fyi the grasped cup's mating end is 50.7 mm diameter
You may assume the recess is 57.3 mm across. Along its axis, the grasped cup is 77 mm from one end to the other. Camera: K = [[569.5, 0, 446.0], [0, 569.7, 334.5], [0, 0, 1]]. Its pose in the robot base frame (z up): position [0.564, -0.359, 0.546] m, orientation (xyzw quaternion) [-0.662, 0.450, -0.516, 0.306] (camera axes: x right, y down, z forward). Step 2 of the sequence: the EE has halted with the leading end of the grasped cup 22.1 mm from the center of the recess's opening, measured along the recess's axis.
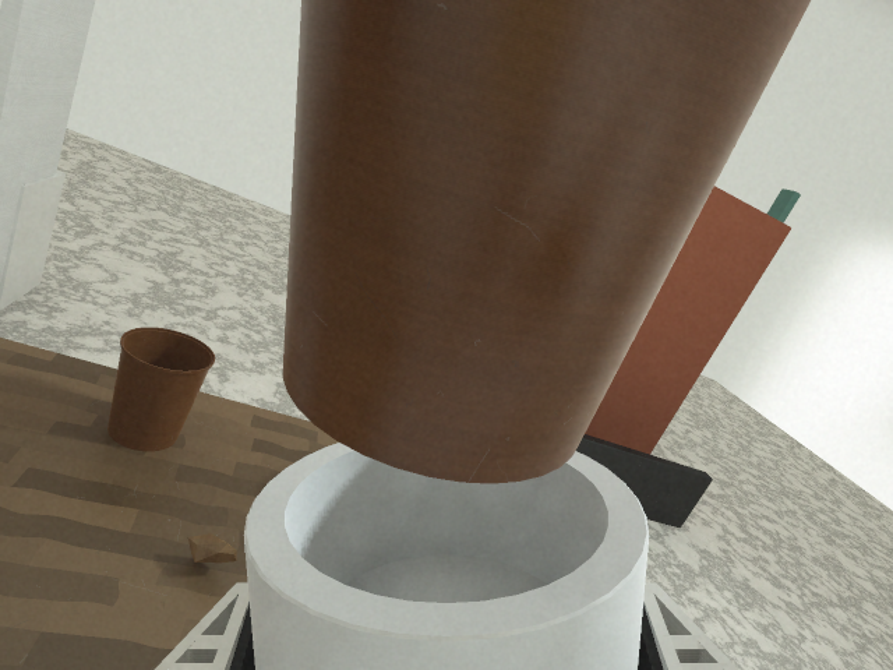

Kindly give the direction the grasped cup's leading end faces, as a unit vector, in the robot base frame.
[0.09, -0.17, -0.98]
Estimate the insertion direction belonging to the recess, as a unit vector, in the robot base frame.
[-0.06, -0.41, -0.91]
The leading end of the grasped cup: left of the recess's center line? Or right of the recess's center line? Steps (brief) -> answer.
Leading end at (435, 386), recess at (446, 496)
Gap along the axis ≈ 22.1 mm
Pushed straight in, it lands at (436, 504)
Its miss has a component of 10.3 px left
Scale that way ≈ 5.52 px/mm
Offset = 10.3 / 5.52 = 1.9 mm
So: left
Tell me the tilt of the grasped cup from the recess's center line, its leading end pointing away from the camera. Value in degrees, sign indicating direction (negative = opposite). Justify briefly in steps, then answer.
If it were straight, the grasped cup would be seen about 72° from end-on
It's seen about 63° from end-on
Its back end leans 72 - 63 = 9° toward the camera, so its leading end points away from the camera
So: 9
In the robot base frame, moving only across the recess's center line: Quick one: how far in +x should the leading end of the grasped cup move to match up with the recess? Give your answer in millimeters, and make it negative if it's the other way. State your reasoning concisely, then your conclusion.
Move right ≈ 1.9 mm, along [0.07, -0.91, 0.41]
Move away from the camera ≈ 2.5 mm, along [1.00, 0.04, -0.09]
x: 1.9 × 0.07 + 2.5 × 1.0 = 2.6 mm
So: 2.6
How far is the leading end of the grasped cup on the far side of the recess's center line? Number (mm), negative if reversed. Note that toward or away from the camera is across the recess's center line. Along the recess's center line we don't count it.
-2.5
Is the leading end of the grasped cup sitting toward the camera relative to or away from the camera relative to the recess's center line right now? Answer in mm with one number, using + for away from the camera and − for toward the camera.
-2.5
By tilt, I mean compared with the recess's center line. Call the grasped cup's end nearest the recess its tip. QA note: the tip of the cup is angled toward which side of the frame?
Left
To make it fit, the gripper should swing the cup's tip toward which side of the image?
Right
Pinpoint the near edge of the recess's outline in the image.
(448, 602)
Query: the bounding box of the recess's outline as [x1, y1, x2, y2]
[285, 436, 607, 601]
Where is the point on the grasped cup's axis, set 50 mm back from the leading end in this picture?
(520, 72)
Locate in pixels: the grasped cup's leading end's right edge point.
(576, 416)
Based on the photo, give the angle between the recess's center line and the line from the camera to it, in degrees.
61°
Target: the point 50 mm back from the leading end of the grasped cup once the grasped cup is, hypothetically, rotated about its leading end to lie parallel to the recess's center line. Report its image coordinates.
(434, 69)
